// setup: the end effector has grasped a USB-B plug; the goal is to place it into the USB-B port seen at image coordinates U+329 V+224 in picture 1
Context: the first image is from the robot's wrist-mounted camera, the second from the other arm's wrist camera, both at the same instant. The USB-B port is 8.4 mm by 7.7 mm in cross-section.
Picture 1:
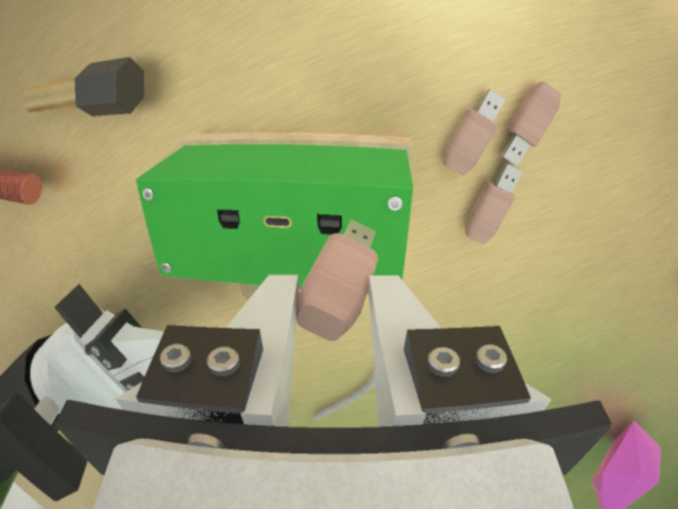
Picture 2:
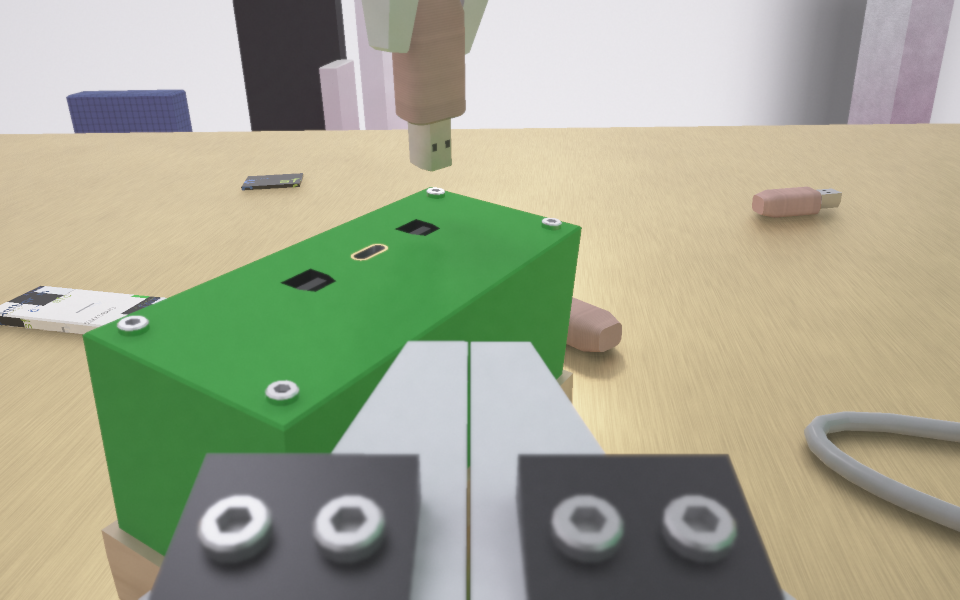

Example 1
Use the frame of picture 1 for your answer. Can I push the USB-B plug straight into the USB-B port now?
No. Swing the USB-B plug's back end 8° right, pivoting on its tip. Twist it 22° counterclockwise, as seen from its back end. Move the USB-B plug 10 mm left and 5 mm to the far side. Then push it straight in.
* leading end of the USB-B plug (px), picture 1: (358, 234)
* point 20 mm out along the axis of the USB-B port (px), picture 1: (320, 257)
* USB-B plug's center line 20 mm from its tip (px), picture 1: (342, 272)
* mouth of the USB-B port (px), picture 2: (419, 228)
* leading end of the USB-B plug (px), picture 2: (433, 164)
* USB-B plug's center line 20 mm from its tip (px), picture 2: (429, 78)
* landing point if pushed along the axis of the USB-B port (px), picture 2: (431, 212)
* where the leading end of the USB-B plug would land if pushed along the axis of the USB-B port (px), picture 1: (361, 216)
